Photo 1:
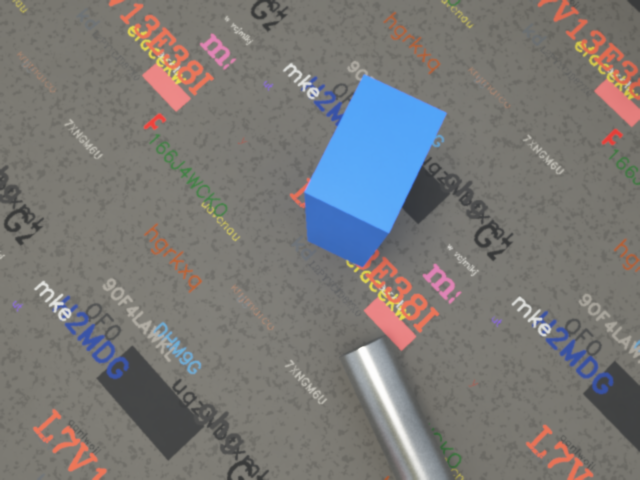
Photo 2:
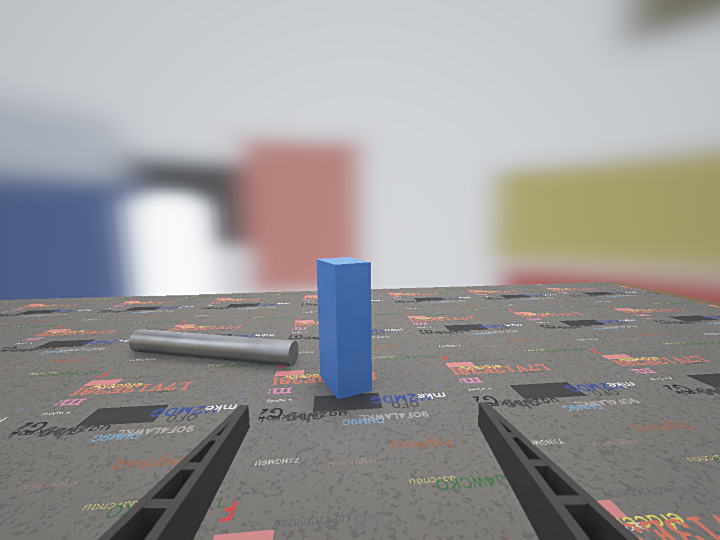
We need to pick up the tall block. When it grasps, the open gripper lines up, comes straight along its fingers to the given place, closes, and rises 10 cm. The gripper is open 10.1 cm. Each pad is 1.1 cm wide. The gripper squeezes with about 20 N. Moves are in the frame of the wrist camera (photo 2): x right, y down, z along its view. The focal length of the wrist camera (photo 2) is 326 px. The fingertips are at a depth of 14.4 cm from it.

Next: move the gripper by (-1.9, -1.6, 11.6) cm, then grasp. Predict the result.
It slips out as the fingers close.
